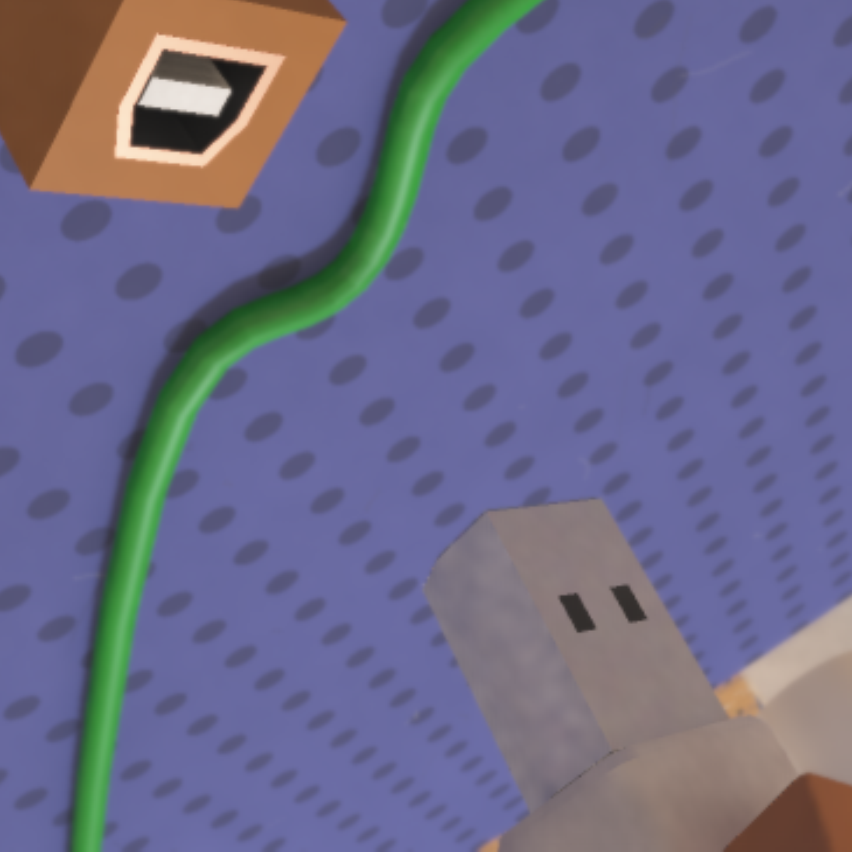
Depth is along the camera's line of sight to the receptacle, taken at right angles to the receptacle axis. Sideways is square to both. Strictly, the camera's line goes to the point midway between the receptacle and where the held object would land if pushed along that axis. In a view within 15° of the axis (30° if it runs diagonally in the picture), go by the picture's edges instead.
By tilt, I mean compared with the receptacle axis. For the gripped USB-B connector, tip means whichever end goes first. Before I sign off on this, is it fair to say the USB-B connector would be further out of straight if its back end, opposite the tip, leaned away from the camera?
Yes

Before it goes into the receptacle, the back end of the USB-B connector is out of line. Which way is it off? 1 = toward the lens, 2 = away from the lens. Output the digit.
2

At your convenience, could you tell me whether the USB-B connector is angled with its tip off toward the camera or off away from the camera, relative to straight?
Toward

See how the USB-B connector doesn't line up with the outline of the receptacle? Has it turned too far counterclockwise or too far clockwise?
counterclockwise

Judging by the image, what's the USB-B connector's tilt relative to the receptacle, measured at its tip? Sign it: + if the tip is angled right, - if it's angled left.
6°

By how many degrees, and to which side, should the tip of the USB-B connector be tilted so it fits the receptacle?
6° to the left

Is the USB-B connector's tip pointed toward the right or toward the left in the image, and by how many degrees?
Toward the right, 6°

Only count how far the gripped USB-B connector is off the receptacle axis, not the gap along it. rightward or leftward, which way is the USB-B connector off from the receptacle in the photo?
rightward

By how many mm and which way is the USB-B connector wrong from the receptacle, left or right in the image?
1 mm right

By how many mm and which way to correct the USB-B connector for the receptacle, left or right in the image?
1 mm left
